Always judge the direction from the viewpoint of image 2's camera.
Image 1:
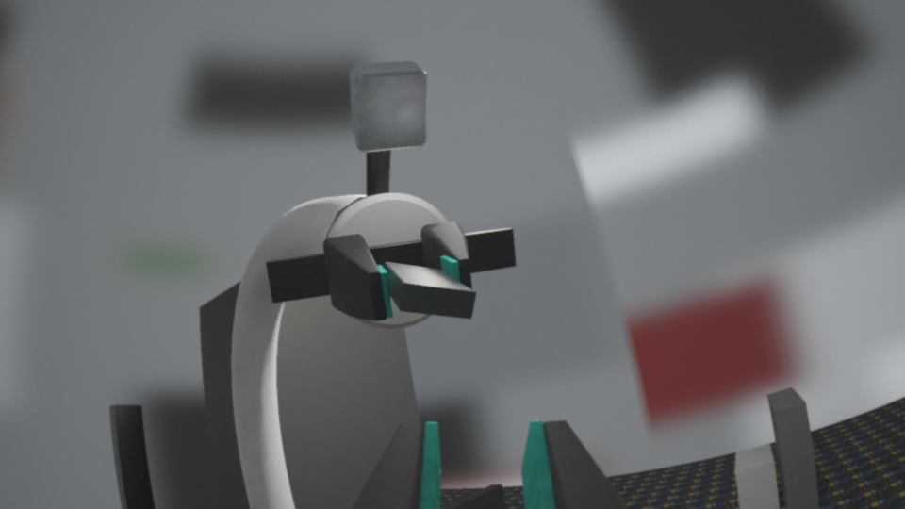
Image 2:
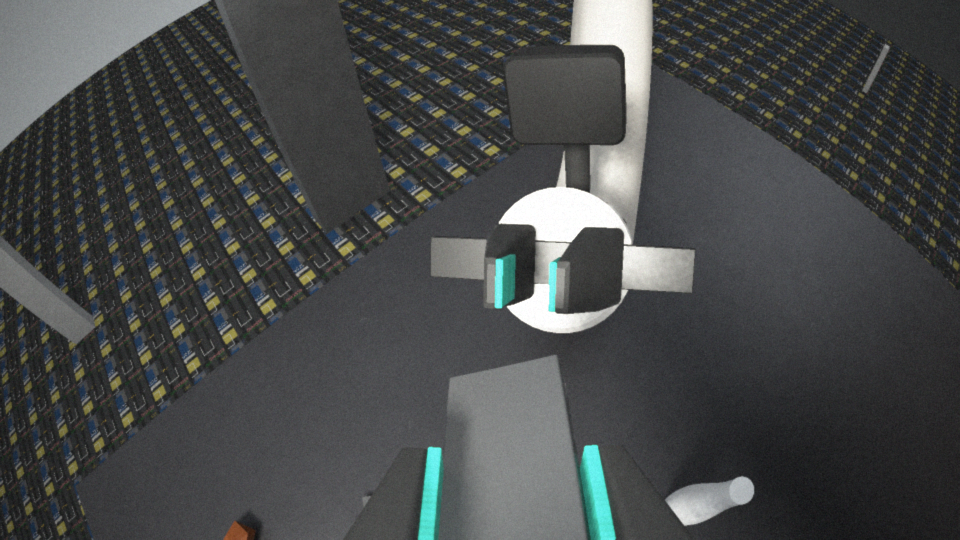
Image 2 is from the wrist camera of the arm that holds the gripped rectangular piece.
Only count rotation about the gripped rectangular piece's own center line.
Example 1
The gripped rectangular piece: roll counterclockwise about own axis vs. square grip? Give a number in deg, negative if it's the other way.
16
